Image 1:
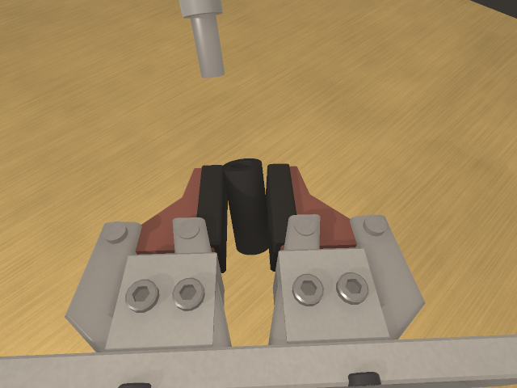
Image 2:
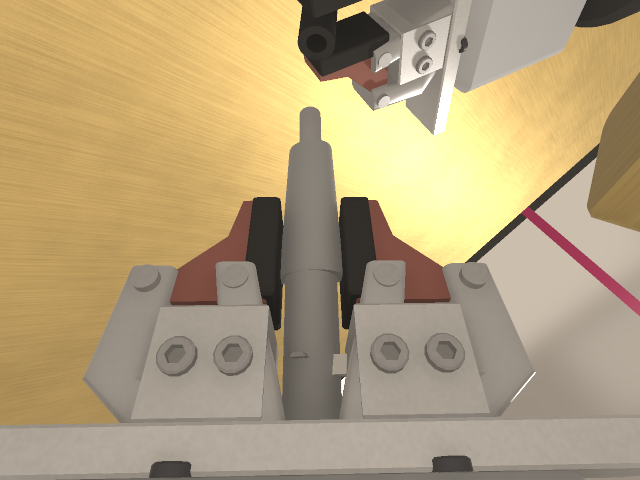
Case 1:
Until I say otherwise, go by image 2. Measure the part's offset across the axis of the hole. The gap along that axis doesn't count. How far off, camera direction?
3.6 mm too far from the camera.
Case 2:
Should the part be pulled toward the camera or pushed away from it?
pulled
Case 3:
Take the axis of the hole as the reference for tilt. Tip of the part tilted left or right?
Left
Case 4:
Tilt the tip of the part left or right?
Right
